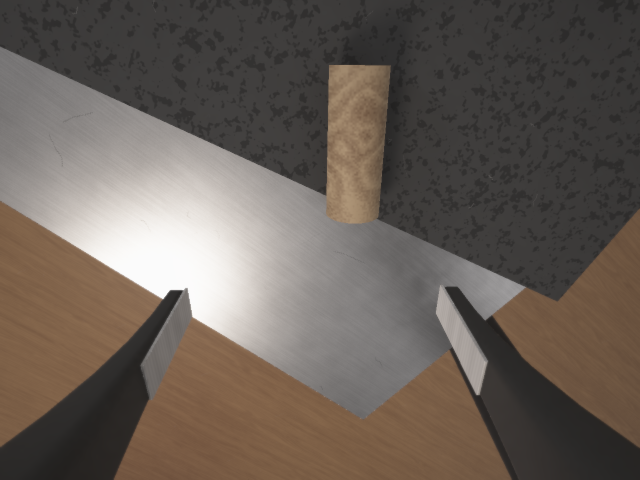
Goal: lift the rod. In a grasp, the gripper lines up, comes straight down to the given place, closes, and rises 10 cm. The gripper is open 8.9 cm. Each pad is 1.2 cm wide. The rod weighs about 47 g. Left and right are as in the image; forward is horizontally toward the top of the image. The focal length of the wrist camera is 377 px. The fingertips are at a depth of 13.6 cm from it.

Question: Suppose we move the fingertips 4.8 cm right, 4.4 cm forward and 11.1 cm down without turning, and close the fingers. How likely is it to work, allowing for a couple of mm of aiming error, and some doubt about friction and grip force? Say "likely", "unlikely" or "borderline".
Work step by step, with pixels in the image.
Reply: Open fingertips: [320, 128] and [472, 127]
Their height above the table: 2.0 cm
Way in: clear.
The fingers overlap it by 1.4 cm from their tips.
Width at the pads: 3.3 cm
Once gripped, the pads press on it about 15° from head-on.
Weight: about 47 g
Center of mass: [355, 145], 1.1 cm horizontally from the middle of where it's gripped
The pads can hold that.
Answer: likely

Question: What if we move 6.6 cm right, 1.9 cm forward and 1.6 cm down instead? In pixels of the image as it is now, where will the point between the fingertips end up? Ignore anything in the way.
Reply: [487, 233]
